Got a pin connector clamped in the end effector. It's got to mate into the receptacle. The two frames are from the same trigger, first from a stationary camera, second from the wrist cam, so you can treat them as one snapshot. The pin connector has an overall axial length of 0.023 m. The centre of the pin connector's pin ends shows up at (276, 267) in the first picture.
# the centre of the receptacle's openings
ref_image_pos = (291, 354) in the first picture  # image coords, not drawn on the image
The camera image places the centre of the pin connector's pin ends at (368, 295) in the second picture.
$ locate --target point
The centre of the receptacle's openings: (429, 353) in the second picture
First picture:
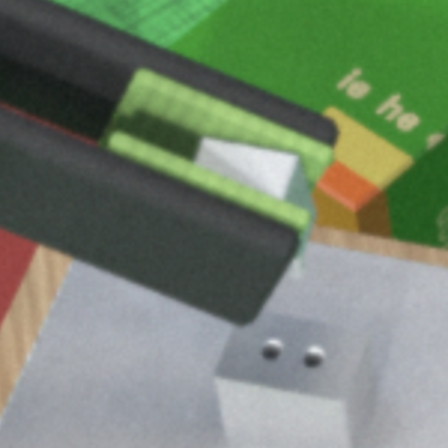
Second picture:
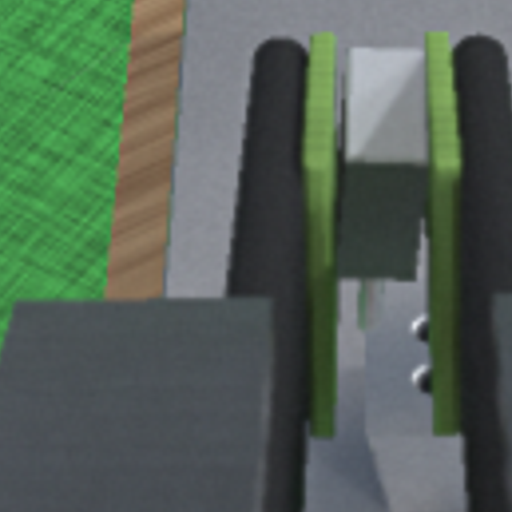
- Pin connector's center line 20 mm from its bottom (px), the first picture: (247, 182)
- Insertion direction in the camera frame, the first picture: [-0.01, 0.62, 0.79]
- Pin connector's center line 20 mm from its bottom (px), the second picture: (384, 131)
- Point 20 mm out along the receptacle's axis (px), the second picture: (396, 204)
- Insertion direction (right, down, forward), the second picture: [0.15, 0.70, 0.70]
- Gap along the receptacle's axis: 11.2 mm
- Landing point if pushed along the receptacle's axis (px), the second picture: (388, 376)
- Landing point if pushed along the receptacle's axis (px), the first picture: (285, 328)
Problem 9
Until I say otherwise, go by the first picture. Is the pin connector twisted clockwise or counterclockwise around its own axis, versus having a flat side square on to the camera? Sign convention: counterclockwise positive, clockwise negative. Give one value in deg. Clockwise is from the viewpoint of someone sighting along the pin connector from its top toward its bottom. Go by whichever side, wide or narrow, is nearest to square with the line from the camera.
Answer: -33
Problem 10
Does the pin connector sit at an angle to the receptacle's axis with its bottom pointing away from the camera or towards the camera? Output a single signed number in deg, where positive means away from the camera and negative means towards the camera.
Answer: 11
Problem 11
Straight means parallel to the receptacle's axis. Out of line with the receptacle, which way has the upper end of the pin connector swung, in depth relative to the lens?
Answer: Toward the lens
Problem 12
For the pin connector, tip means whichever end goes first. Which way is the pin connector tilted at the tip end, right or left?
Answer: Right
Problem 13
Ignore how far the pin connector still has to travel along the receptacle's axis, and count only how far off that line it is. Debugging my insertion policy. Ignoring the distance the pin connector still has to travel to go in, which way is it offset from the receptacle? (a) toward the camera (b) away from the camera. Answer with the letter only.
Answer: b
